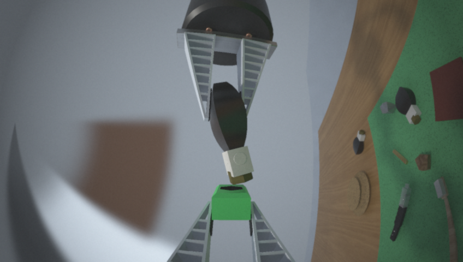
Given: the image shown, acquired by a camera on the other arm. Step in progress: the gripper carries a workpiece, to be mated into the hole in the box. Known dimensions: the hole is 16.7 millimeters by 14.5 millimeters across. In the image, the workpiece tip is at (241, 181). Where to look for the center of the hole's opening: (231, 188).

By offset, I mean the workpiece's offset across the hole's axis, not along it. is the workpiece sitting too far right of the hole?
yes
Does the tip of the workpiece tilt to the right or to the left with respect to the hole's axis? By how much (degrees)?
Right, 14.4°
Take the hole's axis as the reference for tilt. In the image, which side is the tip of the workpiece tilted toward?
Right
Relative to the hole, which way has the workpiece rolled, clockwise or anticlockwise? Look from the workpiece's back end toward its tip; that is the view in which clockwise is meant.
Anticlockwise
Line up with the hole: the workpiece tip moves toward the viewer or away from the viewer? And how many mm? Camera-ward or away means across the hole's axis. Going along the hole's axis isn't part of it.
Unclear from this view: somewhere between 13.0 mm toward and 2.0 mm away. A closer look or another angle would help.
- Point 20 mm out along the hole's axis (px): (231, 158)
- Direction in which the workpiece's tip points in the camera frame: [0.25, 0.96, -0.16]
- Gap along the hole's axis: 4.2 mm
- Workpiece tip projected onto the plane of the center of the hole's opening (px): (241, 187)
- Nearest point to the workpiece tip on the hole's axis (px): (231, 181)
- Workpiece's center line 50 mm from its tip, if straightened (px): (241, 108)
